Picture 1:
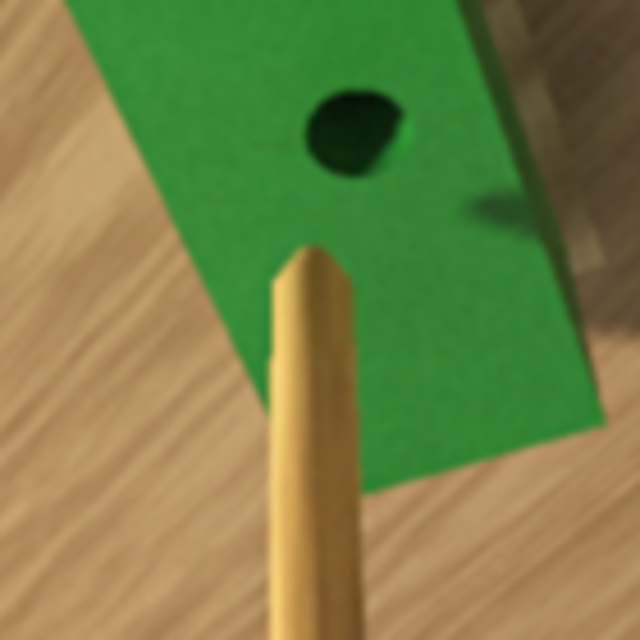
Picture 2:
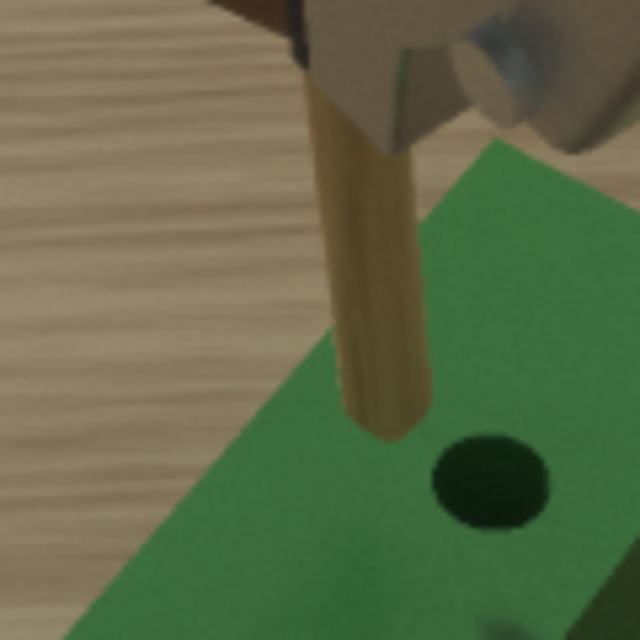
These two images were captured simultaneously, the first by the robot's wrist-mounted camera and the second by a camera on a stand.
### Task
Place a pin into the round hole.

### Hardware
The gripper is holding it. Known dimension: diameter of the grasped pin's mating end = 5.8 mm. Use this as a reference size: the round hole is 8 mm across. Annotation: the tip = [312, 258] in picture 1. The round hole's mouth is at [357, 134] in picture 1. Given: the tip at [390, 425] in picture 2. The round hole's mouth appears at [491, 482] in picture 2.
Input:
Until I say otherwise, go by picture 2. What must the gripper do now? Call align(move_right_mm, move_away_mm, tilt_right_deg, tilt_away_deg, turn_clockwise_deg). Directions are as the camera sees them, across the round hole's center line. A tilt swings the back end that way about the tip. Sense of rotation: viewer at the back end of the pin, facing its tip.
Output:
align(7.0, 1.6, 6, 4, 0)
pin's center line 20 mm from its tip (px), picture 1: [316, 461]
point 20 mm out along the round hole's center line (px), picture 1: [372, 292]
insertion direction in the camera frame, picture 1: [-0.03, -0.60, 0.80]
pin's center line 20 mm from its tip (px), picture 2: [371, 241]
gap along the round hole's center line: 7.1 mm
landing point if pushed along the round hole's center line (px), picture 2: [384, 490]
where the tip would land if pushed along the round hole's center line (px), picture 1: [309, 204]

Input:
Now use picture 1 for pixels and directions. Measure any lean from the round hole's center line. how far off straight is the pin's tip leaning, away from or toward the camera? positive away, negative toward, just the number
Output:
-7°

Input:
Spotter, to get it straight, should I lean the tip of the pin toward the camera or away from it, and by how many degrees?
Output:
Away from the camera, 7°
